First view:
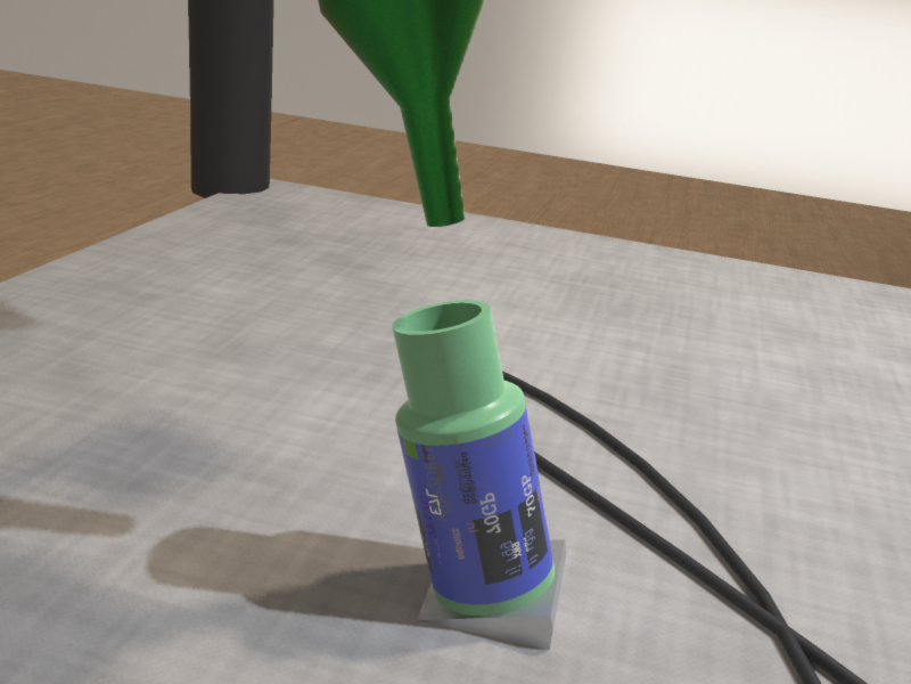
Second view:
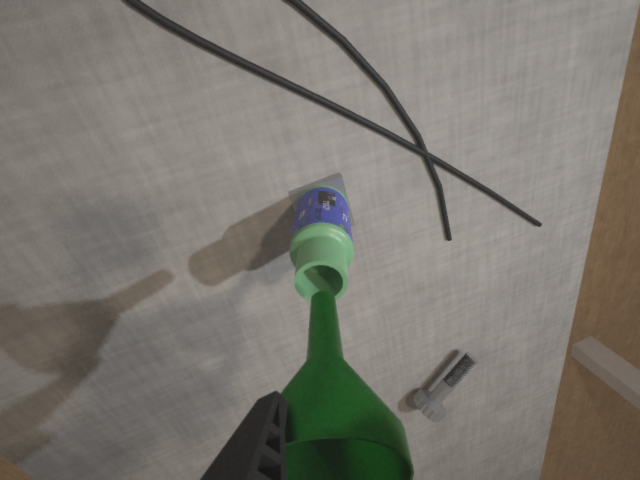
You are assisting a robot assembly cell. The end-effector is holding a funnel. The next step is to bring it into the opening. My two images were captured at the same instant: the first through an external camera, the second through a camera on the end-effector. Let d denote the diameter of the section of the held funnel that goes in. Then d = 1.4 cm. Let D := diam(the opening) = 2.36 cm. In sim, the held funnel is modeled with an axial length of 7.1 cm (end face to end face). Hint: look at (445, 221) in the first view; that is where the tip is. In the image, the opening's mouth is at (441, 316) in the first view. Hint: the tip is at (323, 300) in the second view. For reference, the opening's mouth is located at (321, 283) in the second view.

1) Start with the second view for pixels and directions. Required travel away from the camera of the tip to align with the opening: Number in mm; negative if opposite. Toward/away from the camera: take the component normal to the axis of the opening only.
10

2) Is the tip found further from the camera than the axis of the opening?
no

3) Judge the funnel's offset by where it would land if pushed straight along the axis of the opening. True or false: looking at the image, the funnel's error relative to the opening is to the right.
True

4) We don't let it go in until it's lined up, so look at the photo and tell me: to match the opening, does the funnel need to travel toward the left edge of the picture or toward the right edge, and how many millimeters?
Toward the left edge, 1 mm

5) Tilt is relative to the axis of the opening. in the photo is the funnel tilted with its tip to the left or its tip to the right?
left

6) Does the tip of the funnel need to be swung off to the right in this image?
Yes.
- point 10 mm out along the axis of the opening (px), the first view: (434, 283)
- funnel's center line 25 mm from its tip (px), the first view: (430, 134)
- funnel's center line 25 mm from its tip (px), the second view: (324, 344)
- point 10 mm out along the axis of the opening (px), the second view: (320, 295)
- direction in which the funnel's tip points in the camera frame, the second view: [-0.04, -0.54, 0.84]
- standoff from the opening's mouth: 25 mm
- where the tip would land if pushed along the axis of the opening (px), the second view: (323, 267)
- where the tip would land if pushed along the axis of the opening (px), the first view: (461, 304)

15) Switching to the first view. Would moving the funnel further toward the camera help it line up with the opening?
Yes

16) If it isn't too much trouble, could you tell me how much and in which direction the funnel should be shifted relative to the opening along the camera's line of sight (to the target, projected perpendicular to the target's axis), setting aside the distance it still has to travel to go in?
8 mm toward the camera
